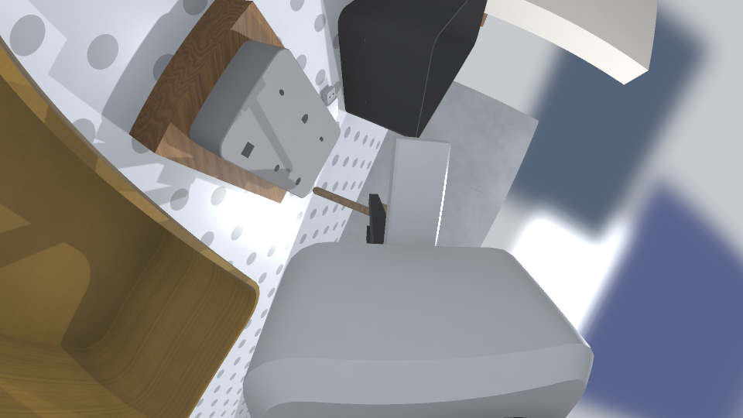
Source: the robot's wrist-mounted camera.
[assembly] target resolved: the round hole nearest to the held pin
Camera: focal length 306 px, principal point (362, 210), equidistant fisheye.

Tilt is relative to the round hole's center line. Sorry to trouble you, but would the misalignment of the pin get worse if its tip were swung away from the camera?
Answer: No
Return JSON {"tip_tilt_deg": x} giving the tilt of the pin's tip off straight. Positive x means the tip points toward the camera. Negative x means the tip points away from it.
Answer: {"tip_tilt_deg": 11}
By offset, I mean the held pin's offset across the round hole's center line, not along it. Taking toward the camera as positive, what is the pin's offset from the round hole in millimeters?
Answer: -3.8 mm
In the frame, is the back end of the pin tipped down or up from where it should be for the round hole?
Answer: up
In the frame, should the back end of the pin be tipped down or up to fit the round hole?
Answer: down
